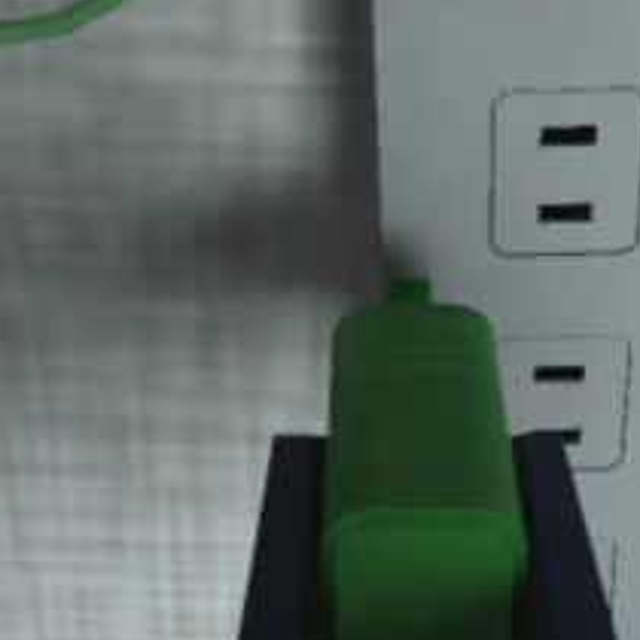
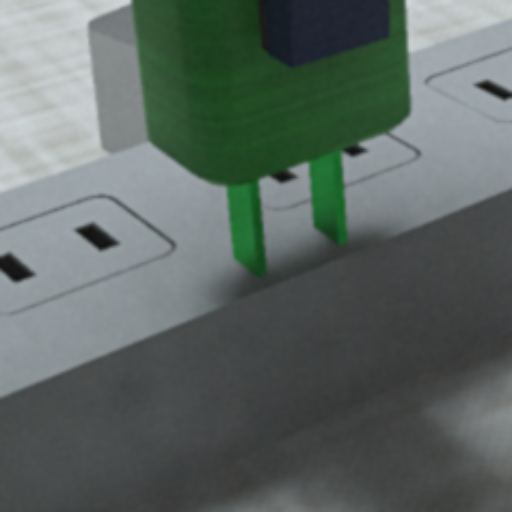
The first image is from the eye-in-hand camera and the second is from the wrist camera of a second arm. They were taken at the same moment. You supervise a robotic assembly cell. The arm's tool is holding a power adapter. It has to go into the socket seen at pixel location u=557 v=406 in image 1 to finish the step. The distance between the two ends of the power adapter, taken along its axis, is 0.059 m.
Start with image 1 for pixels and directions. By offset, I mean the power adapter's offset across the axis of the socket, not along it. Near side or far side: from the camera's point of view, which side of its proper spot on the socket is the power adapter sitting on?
Near side
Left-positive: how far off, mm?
21.1 mm
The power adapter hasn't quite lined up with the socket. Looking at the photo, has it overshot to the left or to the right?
It has overshot to the left.
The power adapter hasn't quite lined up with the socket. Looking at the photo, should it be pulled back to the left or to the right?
It should be pulled back to the right.
